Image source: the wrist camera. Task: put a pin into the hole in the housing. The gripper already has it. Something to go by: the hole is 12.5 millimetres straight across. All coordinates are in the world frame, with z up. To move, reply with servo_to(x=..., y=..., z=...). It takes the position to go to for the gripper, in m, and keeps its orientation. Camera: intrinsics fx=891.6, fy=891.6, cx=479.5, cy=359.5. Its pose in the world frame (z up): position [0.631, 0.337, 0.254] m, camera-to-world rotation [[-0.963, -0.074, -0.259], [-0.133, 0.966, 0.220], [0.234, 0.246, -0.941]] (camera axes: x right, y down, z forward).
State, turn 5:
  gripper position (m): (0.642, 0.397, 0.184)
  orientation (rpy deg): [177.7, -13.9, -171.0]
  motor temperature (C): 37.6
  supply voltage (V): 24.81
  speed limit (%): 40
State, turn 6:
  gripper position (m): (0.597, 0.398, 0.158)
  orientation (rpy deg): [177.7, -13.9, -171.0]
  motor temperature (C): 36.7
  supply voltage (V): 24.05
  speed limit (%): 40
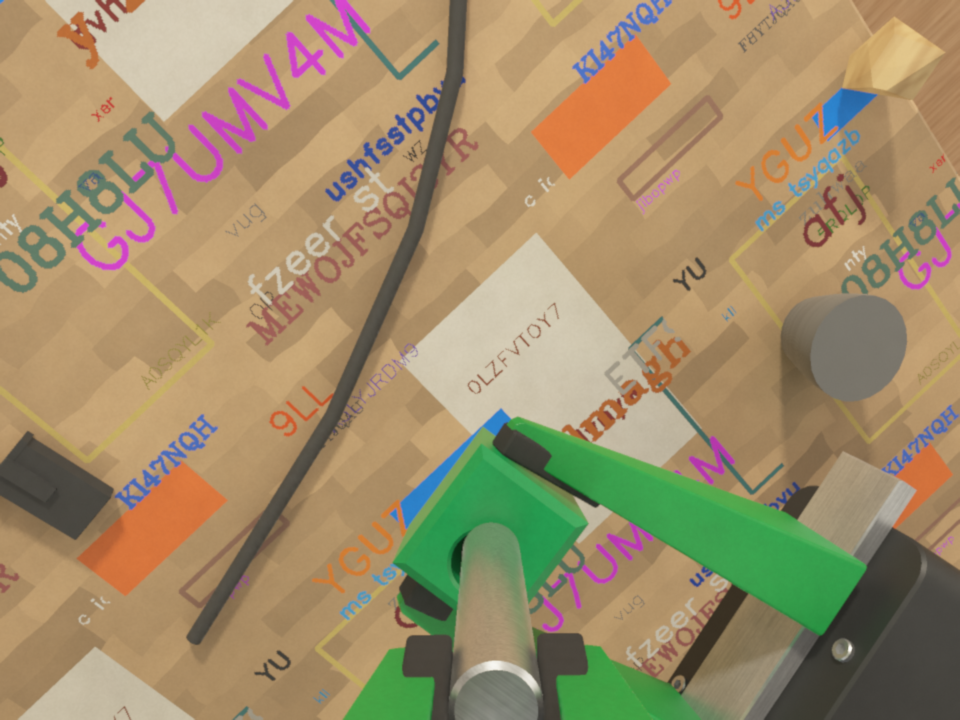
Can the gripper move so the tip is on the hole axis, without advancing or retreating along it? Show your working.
Now at (0.597, 0.398, 0.158)
Move by (0.001, 0.003, 0.000)
x: 0.597 + 0.001 = 0.598
y: 0.398 + 0.003 = 0.401
z: 0.158 + 0.000 = 0.158
Answer: servo_to(x=0.598, y=0.401, z=0.158)

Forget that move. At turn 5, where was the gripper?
(0.642, 0.397, 0.184)

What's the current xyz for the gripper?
(0.597, 0.398, 0.158)
